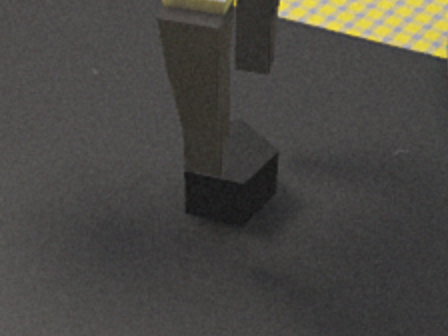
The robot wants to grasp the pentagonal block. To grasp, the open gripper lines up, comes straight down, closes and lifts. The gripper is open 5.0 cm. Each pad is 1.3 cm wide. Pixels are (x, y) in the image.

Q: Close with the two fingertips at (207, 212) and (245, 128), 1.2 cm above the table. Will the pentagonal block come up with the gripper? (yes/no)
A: yes
